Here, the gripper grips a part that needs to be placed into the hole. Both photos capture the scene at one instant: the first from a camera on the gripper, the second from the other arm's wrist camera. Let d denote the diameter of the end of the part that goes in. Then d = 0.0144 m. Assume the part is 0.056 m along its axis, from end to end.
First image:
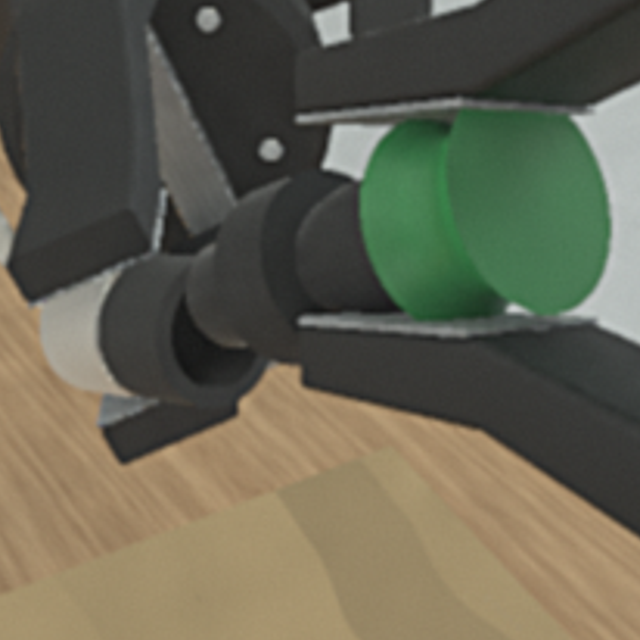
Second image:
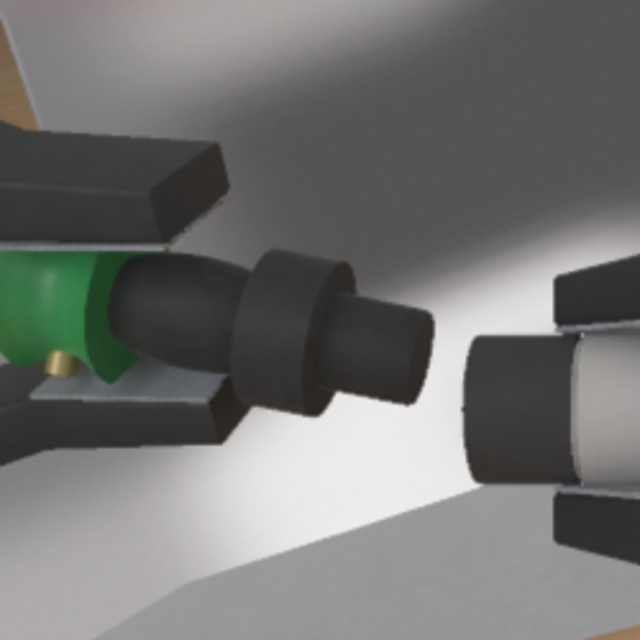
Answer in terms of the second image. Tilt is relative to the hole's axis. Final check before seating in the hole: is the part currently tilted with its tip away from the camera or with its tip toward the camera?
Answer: It is tilted with its tip 4.3° away from the camera.

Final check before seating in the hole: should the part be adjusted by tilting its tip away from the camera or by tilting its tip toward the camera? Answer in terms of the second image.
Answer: It should be adjusted by tilting its tip 4.3° toward the camera.

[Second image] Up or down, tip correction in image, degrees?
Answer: Up 11.8°

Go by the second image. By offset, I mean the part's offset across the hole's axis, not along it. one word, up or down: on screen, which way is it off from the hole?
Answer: up

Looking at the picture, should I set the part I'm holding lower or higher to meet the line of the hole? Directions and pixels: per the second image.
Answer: lower

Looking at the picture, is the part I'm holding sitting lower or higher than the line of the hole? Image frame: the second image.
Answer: higher

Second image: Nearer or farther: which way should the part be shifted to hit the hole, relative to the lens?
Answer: Nearer

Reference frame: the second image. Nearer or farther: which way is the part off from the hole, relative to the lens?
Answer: Farther

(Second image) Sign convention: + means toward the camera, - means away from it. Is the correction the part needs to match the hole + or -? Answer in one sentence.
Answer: The correction is +.
